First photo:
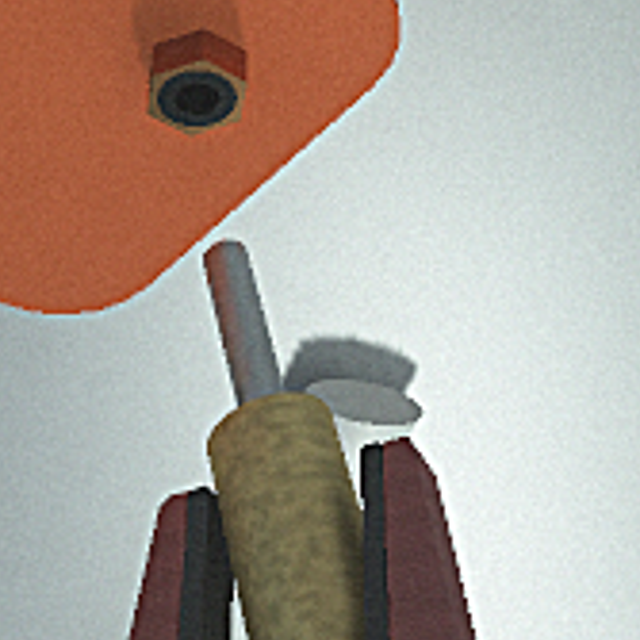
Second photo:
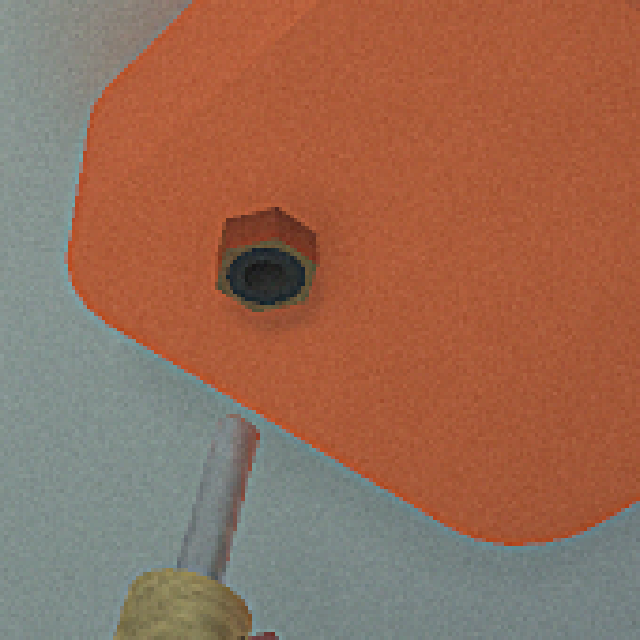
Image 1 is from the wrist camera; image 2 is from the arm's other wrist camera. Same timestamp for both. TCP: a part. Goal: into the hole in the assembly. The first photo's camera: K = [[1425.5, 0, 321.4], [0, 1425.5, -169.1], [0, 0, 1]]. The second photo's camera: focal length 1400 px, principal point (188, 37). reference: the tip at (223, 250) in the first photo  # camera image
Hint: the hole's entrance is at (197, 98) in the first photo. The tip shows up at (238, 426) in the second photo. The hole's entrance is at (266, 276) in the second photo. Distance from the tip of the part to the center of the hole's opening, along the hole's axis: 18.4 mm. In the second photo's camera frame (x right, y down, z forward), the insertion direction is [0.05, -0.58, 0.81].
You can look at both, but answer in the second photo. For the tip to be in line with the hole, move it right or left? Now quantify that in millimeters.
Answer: Right, 2.4 mm
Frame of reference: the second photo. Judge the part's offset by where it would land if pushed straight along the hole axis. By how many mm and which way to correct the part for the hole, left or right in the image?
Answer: 2.4 mm right
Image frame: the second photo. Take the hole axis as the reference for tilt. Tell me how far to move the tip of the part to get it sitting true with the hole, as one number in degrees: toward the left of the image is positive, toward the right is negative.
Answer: 11°
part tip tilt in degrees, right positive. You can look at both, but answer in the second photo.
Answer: 11
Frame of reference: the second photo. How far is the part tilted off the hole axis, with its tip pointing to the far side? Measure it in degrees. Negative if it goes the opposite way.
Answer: 0
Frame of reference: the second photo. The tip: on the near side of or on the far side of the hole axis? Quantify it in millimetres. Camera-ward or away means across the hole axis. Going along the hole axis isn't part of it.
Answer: Far side, 0.1 mm
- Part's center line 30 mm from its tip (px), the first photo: (308, 583)
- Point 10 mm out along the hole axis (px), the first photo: (196, 178)
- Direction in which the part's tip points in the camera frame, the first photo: [-0.26, -0.56, 0.79]
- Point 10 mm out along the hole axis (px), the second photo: (266, 354)
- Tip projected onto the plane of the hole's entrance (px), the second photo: (241, 276)
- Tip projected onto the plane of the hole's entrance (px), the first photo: (221, 96)
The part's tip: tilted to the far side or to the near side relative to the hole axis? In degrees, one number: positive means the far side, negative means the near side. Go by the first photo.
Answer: 1
